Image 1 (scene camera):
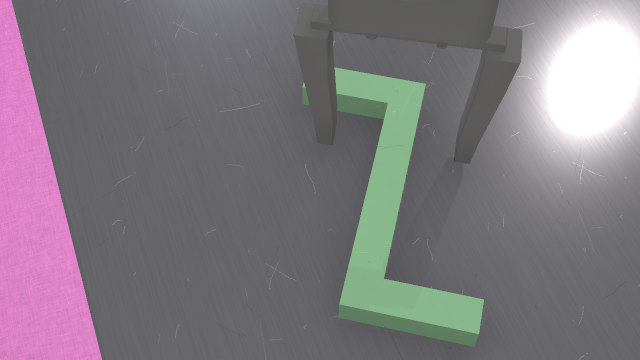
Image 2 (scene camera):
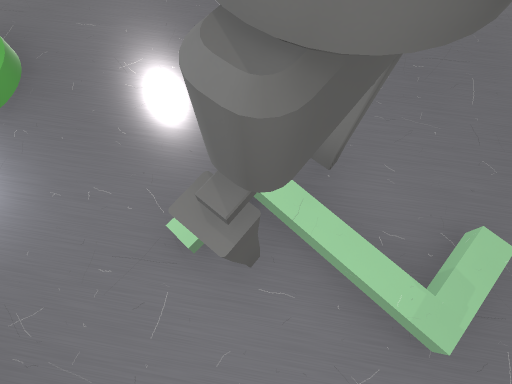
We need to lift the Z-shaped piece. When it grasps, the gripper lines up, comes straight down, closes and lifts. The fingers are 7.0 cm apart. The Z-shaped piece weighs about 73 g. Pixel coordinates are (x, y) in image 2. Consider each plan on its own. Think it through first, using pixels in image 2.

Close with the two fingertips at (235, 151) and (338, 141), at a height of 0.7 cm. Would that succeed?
Way in: clear.
The fingers overlap it by 1.0 cm from their tips.
They only catch its edge, so the first finger pushes it aside.
Answer: No

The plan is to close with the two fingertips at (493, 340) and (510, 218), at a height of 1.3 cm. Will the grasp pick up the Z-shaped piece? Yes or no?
Way in: clear.
The fingers overlap it by 0.3 cm from their tips.
They meet a corner or a slope.
That's too steep for friction to hold.
Answer: No

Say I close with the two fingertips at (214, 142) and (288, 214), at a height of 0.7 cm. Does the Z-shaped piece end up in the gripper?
Way in: a finger hits the Z-shaped piece at (310, 210).
Answer: No.

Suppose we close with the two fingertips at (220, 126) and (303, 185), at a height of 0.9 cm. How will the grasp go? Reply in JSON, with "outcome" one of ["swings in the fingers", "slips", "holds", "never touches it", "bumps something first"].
Way in: a finger hits the Z-shaped piece at (300, 186).
Answer: {"outcome": "bumps something first"}

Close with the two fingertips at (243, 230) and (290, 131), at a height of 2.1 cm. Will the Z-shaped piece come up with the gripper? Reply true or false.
Way in: clear.
Between the pads: nothing. They close 0.4 cm short of it.
Answer: false
